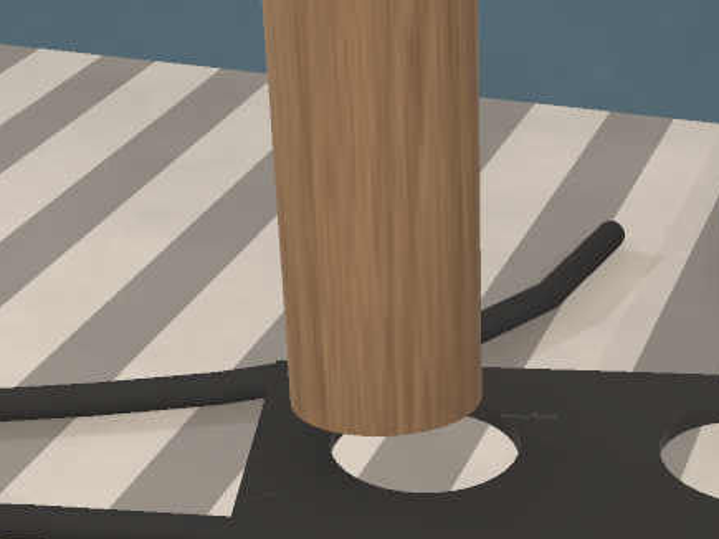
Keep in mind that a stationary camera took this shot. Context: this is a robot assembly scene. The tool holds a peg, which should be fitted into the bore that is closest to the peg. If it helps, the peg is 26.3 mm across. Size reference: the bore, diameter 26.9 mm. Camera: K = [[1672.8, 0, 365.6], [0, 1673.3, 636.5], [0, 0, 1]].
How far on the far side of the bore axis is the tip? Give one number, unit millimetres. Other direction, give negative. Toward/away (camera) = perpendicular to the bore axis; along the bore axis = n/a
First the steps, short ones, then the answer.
Tip at x=386, y=397, bore at x=424, y=441
Gap along the axis ≈ 8.2 mm
Pushed straight in, it lands at x=386, y=448
Its miss has a component of 6.8 px toward the camera
Scale that way ≈ 3.64 px/mm
Offset = 6.8 / 3.64 = 1.9 mm
Answer: -1.9
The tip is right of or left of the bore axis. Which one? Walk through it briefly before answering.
Tip at x=386, y=397, bore at x=424, y=441
Gap along the axis ≈ 8.2 mm
Pushed straight in, it lands at x=386, y=448
Its miss has a component of 38.2 px left
Scale that way ≈ 7.08 px/mm
Offset = 38.2 / 7.08 = 5.4 mm
Answer: left
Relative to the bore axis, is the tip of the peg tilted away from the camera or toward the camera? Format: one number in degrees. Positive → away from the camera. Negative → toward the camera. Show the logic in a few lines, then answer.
If it were straight, the peg would be seen about 61° from end-on
It's seen about 67° from end-on
Its top leans 67 - 61 = 6° away from the camera, so its tip points toward the camera
Answer: -6
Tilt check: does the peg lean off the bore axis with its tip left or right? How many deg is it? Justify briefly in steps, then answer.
Tip at x=386, y=397
50 mm back along its center line: x=371, y=17
If it were straight, that would be at x=383, y=28
The difference has a component of 12.8 px left
At about 8.25 px/mm, that's 12.8 / 8.25 = 1.6 mm
Its top leans asin(1.6 / 50) = 2° that way, so its tip points right
Answer: right, 2 degrees
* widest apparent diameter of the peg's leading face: 190 px
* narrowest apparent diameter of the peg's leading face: 74 px
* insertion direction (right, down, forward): [0.01, 0.80, 0.61]
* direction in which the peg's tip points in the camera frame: [0.04, 0.86, 0.51]
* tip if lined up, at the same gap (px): x=425, y=390
